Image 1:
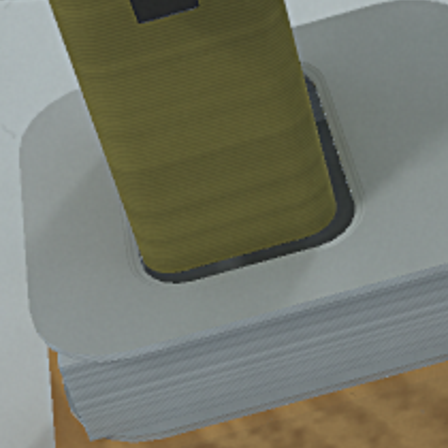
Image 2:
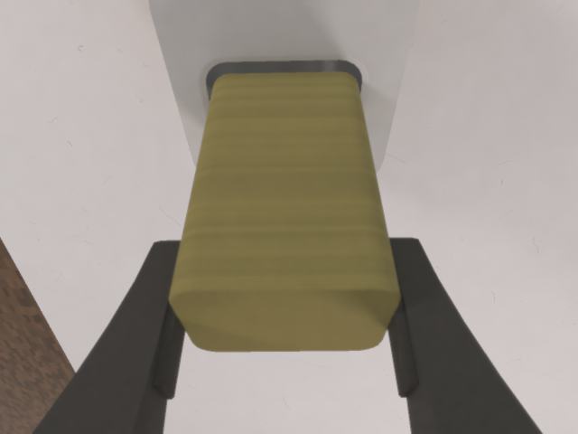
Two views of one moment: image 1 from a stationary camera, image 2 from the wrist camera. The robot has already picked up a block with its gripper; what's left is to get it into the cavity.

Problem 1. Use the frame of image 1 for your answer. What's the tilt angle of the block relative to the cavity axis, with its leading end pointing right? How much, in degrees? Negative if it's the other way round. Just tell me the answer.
0.0

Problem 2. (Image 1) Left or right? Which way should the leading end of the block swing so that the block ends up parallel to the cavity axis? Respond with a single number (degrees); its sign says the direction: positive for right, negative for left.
0.0

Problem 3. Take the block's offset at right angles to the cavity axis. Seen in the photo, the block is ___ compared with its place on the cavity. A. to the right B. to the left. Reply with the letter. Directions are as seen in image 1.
B

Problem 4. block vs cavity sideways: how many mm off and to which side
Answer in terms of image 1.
1 mm, left

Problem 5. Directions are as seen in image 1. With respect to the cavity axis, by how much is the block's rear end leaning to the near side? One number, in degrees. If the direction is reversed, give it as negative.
0.0
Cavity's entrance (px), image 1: (231, 165)
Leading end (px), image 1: (224, 168)
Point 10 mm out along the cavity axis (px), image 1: (217, 119)
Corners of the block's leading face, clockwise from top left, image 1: (123, 117), (290, 70), (340, 227), (149, 280)
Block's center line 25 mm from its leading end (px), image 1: (187, 48)
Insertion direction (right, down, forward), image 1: [0.23, 0.77, 0.60]
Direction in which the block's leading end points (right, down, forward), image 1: [0.23, 0.77, 0.60]
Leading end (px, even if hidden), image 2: (286, 116)
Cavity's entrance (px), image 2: (284, 113)
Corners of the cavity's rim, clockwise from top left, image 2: (200, 63), (365, 60), (352, 153), (219, 155)
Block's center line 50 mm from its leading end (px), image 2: (286, 245)
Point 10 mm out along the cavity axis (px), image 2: (284, 133)
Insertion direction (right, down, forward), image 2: [0.00, -0.78, 0.63]
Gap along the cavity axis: 0 mm
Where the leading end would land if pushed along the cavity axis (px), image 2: (286, 116)
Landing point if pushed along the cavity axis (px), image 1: (224, 169)

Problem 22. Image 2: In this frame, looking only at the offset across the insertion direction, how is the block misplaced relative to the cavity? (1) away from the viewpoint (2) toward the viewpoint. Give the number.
1

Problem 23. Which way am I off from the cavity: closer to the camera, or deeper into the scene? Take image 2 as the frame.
Deeper into the scene.
